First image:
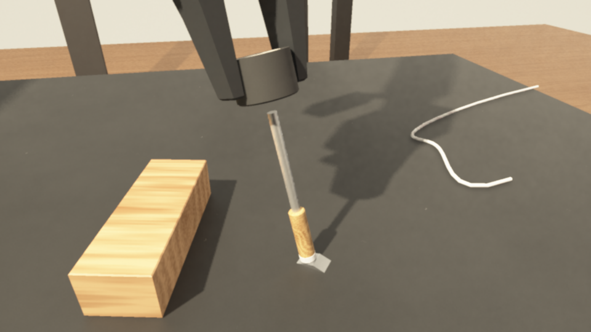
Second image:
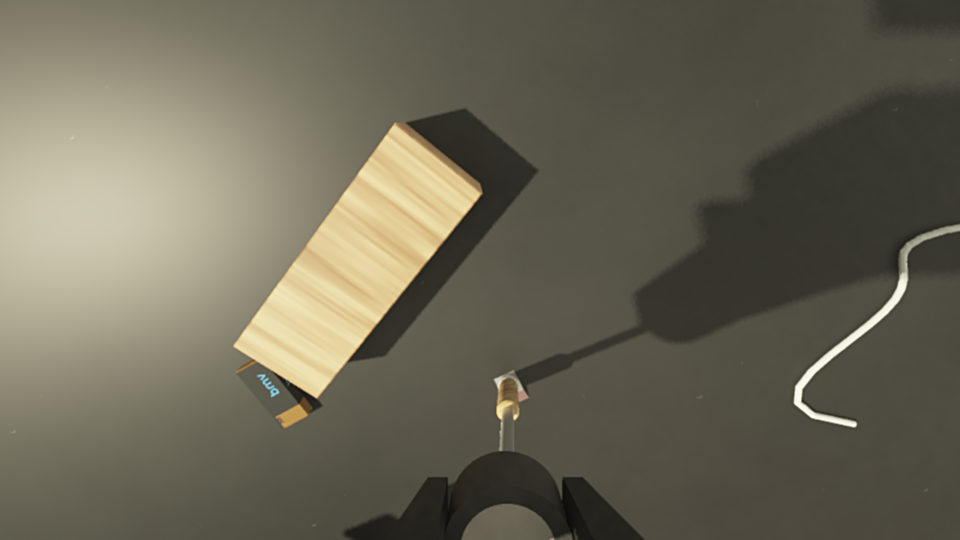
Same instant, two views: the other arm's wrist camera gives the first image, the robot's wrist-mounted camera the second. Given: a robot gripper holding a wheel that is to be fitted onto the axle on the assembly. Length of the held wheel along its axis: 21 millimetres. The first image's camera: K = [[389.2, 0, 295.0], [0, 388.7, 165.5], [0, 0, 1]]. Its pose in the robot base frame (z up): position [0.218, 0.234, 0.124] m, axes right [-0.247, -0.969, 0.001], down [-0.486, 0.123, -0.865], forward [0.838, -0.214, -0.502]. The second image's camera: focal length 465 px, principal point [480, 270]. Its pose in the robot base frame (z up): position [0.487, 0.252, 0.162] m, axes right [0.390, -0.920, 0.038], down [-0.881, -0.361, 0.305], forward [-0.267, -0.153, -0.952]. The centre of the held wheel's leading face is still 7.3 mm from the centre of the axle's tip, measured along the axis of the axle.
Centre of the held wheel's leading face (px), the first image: [268, 97]
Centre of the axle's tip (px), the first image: [271, 112]
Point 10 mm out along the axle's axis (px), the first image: [267, 92]
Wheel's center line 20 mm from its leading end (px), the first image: [258, 56]
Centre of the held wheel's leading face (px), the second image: [505, 504]
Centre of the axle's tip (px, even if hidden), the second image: [505, 489]
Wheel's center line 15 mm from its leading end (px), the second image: [507, 536]
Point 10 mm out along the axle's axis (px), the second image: [505, 510]
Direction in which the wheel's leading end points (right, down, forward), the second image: [0.03, -0.02, 1.00]
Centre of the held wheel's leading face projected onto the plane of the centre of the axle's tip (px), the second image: [505, 489]
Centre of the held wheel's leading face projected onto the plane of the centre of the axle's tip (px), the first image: [272, 112]
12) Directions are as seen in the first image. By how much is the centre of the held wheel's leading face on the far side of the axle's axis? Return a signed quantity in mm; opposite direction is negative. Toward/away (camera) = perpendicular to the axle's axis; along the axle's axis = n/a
-0.1
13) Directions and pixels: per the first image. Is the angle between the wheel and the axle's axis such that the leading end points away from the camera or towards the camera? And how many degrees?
Towards, 5.1 deg
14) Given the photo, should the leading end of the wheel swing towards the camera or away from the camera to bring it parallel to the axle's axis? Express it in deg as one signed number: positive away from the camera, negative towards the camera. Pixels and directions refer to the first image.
5.1
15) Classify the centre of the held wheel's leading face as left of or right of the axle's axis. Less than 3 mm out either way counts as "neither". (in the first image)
neither
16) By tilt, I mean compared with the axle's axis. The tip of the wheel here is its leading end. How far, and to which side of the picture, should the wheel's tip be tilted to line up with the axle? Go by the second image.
2.3° to the right
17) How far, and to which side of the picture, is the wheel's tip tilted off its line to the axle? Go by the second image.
2.3° to the left
